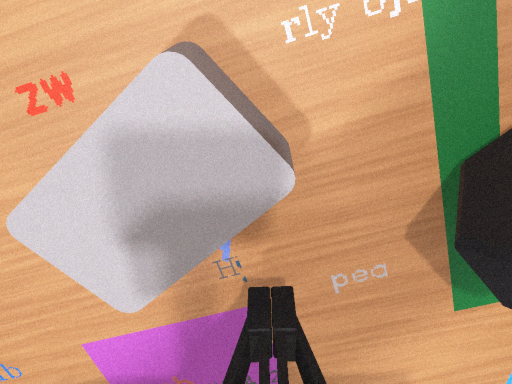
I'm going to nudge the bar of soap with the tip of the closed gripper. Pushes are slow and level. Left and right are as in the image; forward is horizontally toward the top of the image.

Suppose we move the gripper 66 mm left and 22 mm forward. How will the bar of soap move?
It slides, and turns clockwise by about 35° (seen from above).
